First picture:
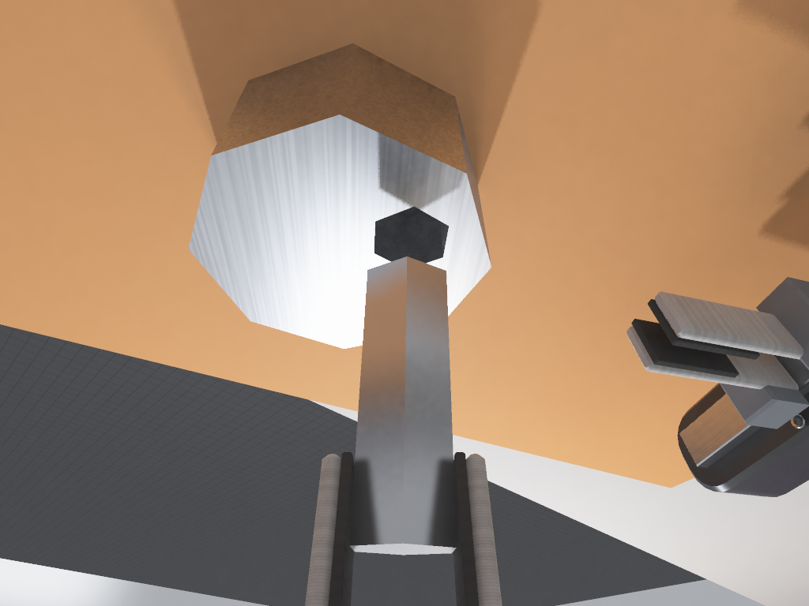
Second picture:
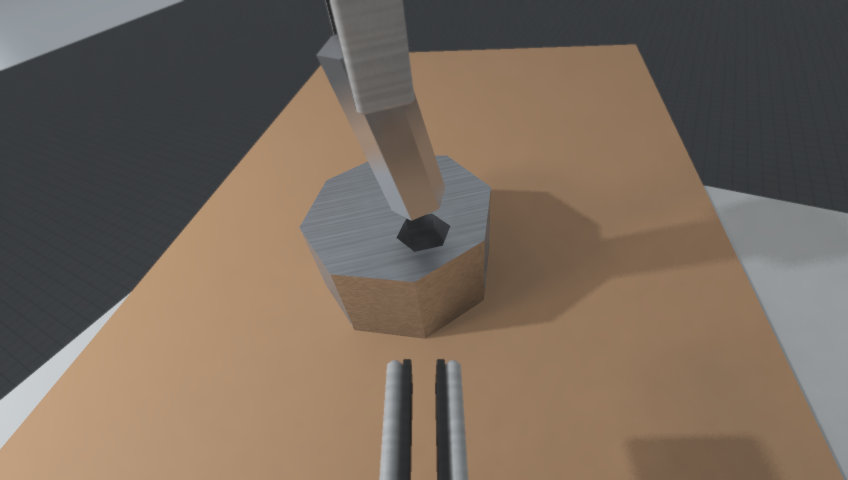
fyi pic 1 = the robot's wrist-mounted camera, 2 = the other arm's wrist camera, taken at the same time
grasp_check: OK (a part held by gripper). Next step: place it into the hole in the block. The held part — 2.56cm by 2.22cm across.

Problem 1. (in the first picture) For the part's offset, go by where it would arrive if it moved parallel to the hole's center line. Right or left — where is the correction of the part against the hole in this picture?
Right
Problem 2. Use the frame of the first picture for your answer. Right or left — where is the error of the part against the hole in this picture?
Left
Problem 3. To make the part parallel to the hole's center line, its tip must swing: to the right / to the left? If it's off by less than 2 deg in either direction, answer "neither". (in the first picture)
neither
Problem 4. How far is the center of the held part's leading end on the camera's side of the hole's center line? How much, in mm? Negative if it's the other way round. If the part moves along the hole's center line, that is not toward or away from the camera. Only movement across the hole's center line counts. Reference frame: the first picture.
0.1
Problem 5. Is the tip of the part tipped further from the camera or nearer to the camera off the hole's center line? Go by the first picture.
Nearer
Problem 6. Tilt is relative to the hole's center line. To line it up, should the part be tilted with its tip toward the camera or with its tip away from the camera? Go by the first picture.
Tilt it 10° with its tip away from the camera.
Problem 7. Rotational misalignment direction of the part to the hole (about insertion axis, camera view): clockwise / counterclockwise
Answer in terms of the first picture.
counterclockwise
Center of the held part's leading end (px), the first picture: [406, 282]
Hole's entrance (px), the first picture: [410, 240]
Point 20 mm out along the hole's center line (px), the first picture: [410, 284]
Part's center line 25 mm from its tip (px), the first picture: [405, 360]
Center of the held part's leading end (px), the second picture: [418, 199]
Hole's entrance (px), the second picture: [423, 231]
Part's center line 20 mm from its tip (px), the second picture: [404, 163]
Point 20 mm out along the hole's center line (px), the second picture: [418, 199]
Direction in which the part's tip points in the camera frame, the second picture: [0.28, 0.64, 0.72]
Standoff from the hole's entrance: 19.3 mm
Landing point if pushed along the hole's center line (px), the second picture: [423, 230]
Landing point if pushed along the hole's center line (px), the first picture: [406, 239]
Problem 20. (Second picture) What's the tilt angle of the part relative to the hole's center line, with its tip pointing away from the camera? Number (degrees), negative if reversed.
1
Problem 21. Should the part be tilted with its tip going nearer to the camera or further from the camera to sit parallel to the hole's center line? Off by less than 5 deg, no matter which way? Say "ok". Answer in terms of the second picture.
ok
